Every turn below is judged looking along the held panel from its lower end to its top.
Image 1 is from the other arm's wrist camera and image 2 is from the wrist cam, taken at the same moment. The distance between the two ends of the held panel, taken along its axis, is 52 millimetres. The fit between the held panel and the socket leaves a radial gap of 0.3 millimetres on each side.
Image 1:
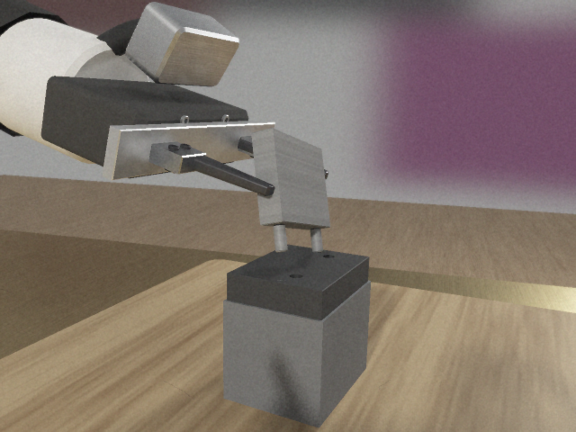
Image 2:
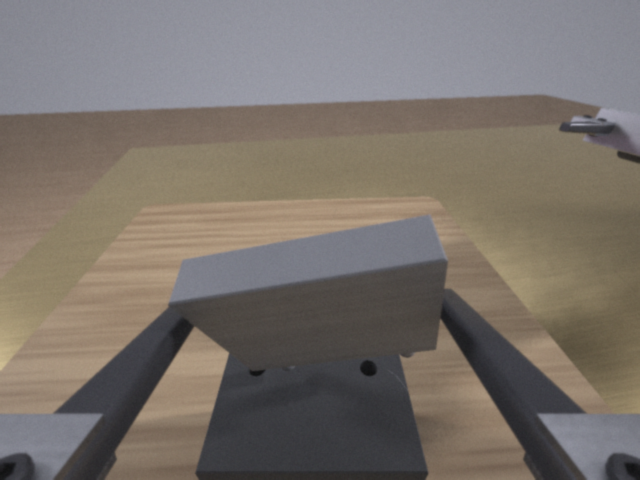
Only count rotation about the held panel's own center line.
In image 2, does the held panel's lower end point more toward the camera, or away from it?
Away
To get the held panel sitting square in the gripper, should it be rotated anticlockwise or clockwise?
Anticlockwise
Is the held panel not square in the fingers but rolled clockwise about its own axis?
Yes
